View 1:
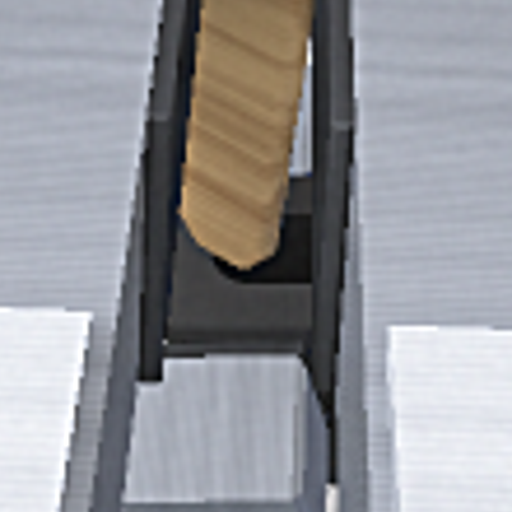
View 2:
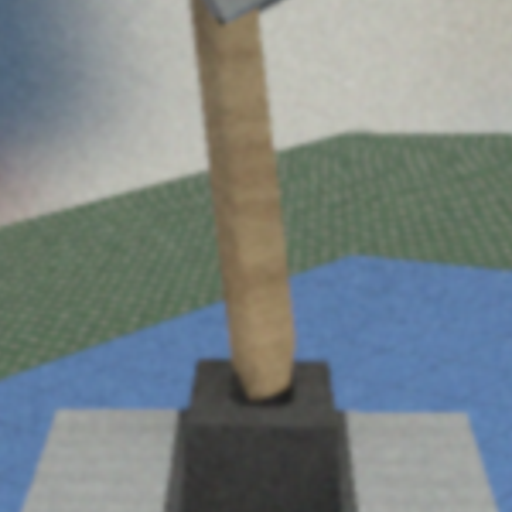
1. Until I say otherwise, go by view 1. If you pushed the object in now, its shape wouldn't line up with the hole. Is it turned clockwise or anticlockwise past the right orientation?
It's turned clockwise past it.

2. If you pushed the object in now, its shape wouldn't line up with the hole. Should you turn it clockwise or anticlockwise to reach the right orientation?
Turn it anticlockwise.

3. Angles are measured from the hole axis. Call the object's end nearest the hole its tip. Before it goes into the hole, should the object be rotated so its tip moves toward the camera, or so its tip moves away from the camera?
It should be rotated so its tip moves away from the camera.

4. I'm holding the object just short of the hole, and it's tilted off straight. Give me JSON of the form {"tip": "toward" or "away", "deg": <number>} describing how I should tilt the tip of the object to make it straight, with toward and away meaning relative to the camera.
{"tip": "away", "deg": 6}

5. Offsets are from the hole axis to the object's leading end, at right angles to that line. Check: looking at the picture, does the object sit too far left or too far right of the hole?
Too far left

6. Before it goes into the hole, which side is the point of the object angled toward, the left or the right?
It's angled toward the left.

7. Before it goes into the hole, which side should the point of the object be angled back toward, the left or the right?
It should be angled back toward the right.

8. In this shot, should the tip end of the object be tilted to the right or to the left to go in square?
It should be tilted to the right.
